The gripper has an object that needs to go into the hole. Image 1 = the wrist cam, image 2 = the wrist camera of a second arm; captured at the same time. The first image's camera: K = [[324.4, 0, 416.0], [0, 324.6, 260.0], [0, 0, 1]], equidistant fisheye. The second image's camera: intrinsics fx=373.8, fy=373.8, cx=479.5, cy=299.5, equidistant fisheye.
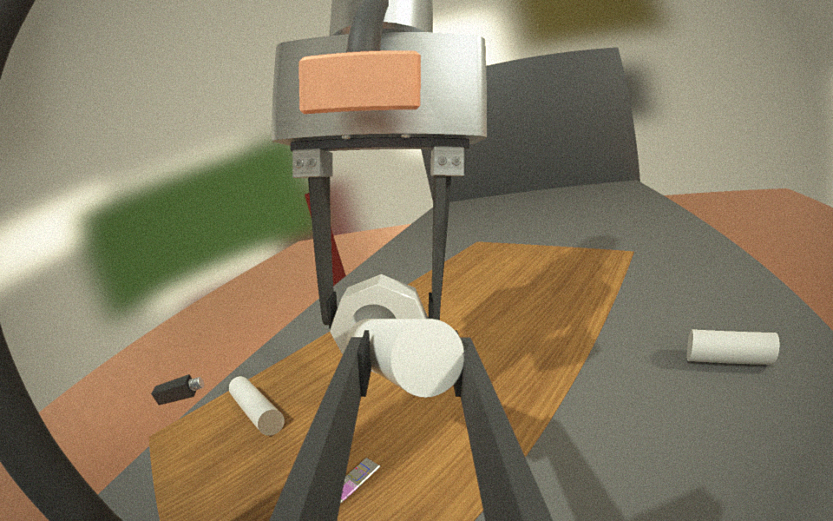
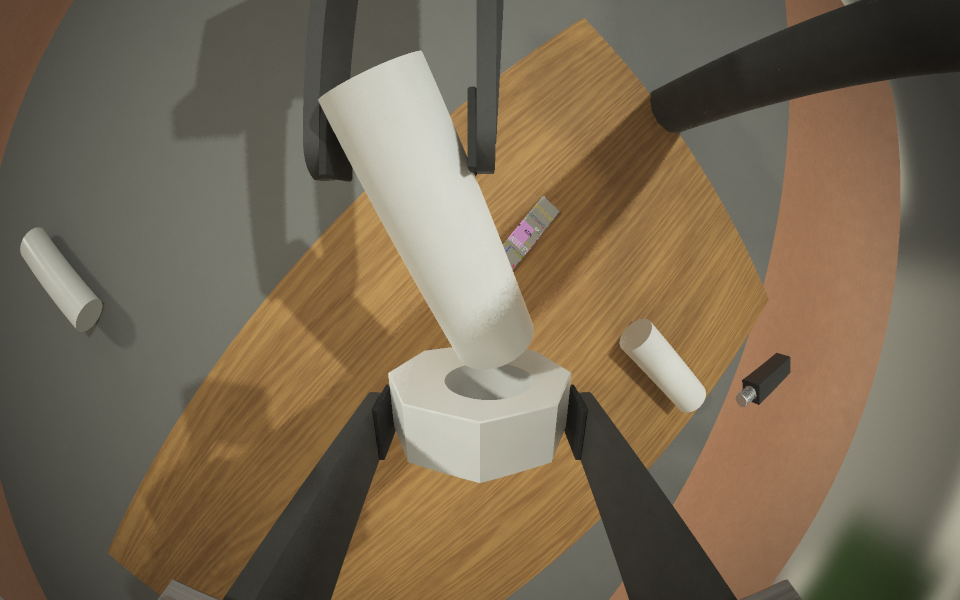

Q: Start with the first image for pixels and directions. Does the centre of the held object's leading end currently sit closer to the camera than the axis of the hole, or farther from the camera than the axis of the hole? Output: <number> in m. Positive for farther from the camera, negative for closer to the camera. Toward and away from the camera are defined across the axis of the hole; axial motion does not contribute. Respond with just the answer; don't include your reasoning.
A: 0.004
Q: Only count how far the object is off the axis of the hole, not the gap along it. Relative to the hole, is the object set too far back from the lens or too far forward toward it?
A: Too far back from the lens, 4 mm.
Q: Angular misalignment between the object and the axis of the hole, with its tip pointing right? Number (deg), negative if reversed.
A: -14.0
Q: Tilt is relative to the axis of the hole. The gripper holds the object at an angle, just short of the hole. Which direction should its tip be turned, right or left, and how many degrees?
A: Right, 14.0 degrees
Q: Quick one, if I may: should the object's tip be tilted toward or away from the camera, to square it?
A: Toward
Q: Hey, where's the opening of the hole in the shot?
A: [374, 326]
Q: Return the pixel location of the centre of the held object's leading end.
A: [369, 341]
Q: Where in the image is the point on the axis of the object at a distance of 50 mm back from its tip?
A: [394, 348]
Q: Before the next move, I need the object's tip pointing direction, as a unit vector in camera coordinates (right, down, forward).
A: [-0.37, 0.17, 0.91]
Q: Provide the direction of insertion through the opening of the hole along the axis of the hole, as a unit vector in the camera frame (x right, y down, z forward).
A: [-0.02, -0.24, 0.97]
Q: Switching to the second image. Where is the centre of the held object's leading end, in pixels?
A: [494, 338]
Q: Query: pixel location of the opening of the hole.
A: [488, 379]
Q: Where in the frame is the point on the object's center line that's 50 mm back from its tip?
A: [433, 210]
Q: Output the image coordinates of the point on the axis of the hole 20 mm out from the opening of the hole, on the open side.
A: [489, 323]
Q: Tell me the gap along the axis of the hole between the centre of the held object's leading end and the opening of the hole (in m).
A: 0.014 m
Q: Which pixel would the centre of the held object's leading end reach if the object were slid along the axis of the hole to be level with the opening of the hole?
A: [494, 374]
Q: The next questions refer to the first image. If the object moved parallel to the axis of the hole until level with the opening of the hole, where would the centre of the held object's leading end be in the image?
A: [371, 331]
